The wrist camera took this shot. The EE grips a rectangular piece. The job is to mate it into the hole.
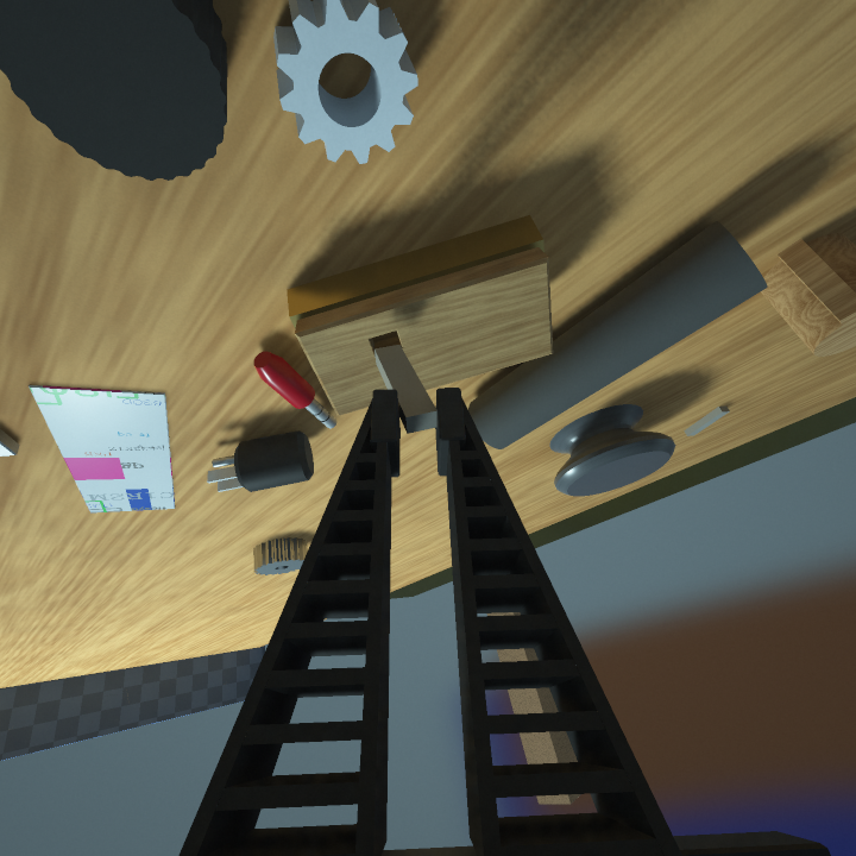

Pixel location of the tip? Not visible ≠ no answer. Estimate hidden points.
(387, 354)
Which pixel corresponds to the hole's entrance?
(385, 343)
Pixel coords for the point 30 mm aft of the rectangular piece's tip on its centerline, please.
(412, 403)
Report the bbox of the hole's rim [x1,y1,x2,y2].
[369, 330, 402, 355]
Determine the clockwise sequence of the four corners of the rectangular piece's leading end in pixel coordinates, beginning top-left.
(374, 348), (399, 344), (400, 359), (376, 363)
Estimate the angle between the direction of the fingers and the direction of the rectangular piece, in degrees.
22 deg
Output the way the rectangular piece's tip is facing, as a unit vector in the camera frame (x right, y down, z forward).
[-0.31, -0.60, 0.74]
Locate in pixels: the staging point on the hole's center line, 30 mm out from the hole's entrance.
(393, 393)
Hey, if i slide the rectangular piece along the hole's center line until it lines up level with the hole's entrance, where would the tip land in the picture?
(386, 344)
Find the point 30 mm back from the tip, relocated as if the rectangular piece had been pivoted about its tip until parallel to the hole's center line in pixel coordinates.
(396, 408)
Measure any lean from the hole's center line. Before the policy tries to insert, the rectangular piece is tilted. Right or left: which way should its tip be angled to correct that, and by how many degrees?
Right, 9 degrees
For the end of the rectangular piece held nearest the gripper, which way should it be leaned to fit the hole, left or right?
left
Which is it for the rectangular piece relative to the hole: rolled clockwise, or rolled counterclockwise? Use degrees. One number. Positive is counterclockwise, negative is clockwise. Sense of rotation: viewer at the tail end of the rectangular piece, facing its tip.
-13
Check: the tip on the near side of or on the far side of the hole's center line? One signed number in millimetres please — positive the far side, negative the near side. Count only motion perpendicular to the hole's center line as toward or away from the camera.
0
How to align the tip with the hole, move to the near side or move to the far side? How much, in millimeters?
0 mm
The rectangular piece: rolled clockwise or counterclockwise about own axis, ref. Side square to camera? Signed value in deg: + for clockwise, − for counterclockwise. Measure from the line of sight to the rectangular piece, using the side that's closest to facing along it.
19
